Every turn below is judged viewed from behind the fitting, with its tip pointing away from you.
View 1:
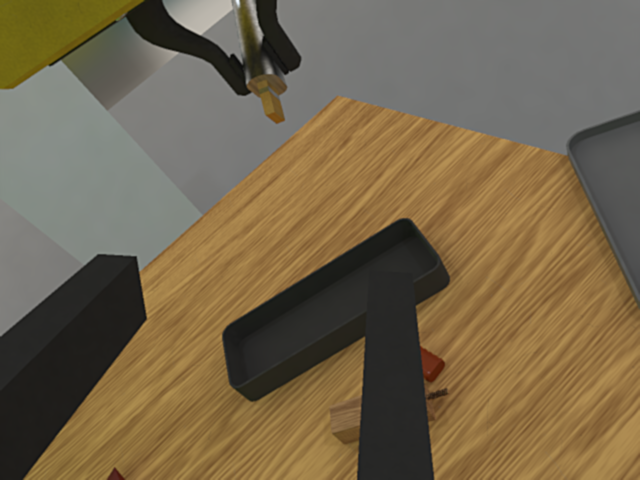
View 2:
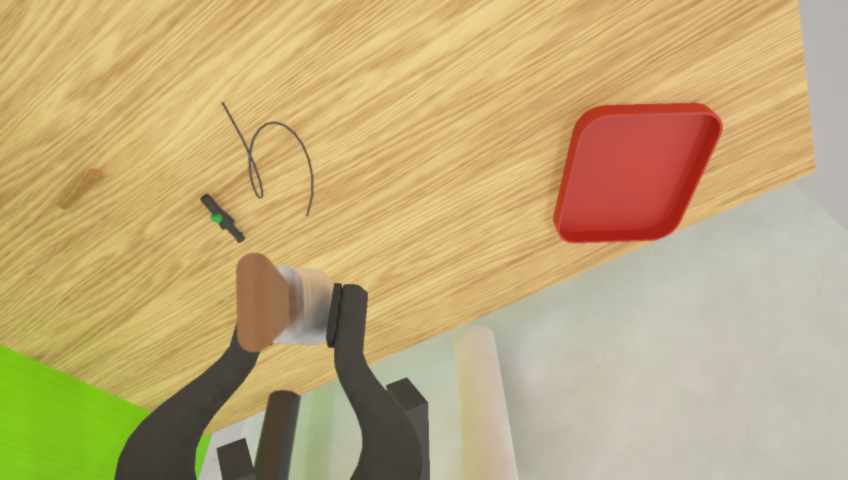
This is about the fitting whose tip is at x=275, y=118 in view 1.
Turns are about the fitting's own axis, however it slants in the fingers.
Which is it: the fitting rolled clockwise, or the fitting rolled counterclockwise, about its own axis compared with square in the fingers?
counterclockwise
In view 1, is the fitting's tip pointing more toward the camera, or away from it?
toward
